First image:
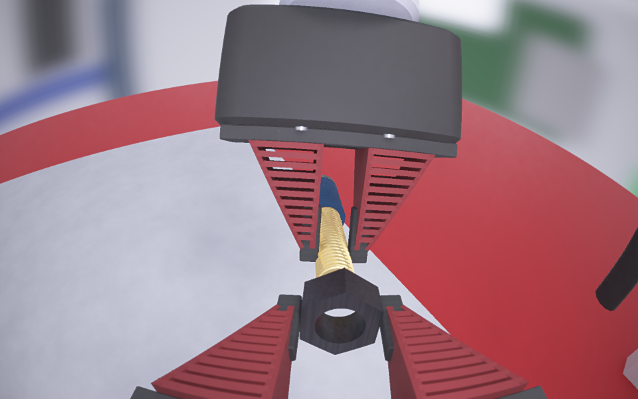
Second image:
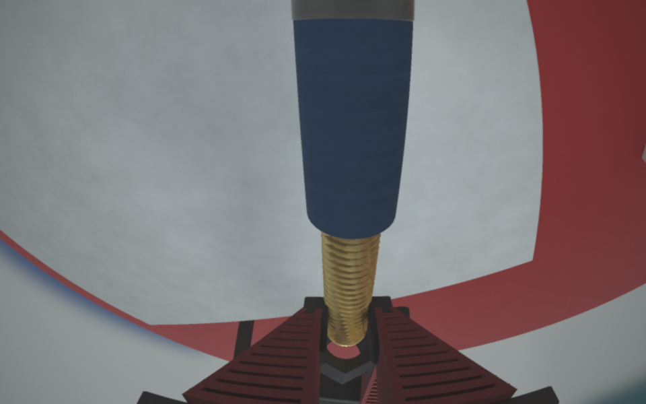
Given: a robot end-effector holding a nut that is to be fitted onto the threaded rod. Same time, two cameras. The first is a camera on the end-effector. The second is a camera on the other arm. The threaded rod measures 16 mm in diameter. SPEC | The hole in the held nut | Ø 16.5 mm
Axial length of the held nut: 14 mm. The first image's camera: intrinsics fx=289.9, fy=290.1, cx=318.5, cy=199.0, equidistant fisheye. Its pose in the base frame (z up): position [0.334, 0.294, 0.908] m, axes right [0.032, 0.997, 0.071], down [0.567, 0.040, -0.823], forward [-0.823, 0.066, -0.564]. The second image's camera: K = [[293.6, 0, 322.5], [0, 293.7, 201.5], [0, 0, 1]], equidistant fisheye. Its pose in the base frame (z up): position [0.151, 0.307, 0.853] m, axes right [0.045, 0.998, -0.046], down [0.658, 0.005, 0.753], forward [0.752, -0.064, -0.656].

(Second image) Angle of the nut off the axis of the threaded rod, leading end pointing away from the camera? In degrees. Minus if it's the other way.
0.9
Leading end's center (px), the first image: (339, 300)
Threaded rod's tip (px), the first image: (336, 283)
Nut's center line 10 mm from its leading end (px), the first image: (339, 319)
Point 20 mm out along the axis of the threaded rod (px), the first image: (342, 319)
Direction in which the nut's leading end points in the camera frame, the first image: [0.03, -0.35, 0.94]
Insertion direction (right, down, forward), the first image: [-0.05, -0.37, 0.93]
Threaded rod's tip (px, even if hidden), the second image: (346, 329)
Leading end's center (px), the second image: (345, 341)
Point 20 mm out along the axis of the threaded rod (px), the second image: (344, 350)
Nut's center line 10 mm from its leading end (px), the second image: (342, 351)
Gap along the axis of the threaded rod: 10.3 mm
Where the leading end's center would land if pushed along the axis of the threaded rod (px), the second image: (345, 329)
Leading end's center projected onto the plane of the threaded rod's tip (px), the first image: (336, 283)
